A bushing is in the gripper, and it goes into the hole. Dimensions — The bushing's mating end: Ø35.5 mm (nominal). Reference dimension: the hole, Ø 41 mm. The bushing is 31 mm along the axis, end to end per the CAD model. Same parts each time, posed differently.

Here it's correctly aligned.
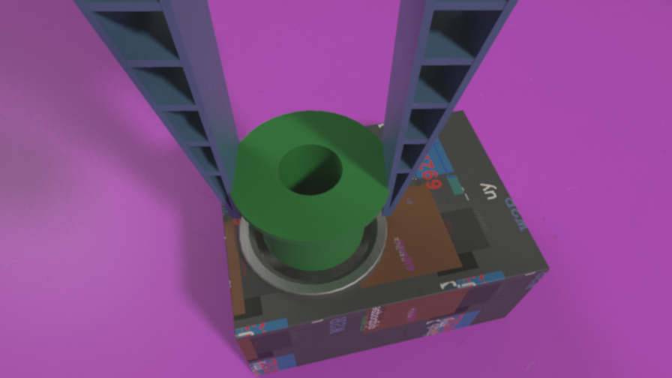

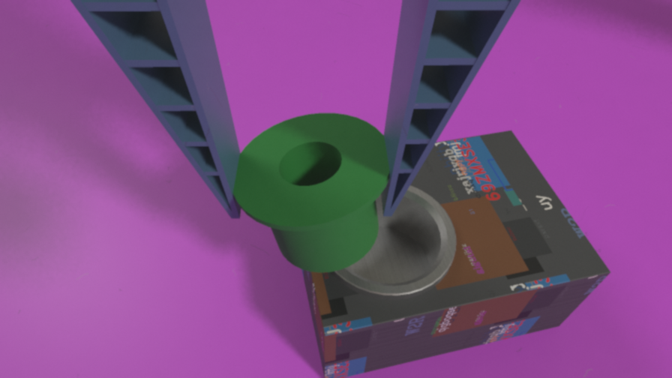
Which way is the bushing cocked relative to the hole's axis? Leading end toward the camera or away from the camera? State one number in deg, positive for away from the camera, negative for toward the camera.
-3

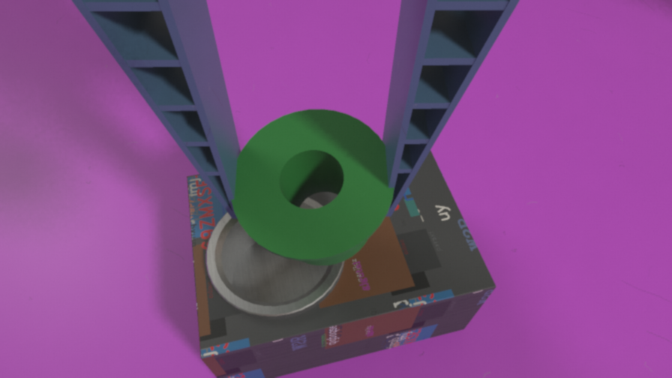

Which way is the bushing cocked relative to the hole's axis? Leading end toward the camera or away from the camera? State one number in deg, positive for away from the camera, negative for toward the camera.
10
